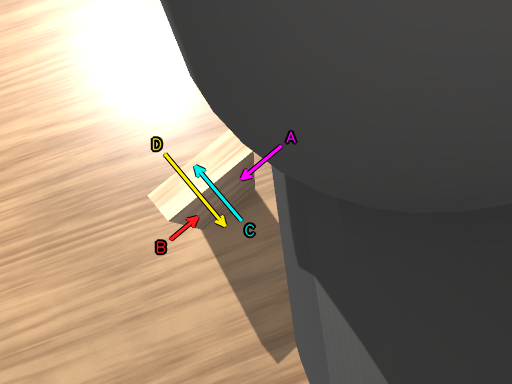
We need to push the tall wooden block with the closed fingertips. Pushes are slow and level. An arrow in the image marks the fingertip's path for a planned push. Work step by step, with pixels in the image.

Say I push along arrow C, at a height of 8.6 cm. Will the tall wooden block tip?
Center of mass: [215, 191]
Path: [240, 220] to [195, 166]
The push is 8.6 cm up, and the edge of the base is 0.7 cm past the center of mass.
Tipping takes table friction over about 0.1, and most tables have more.
Answer: Yes
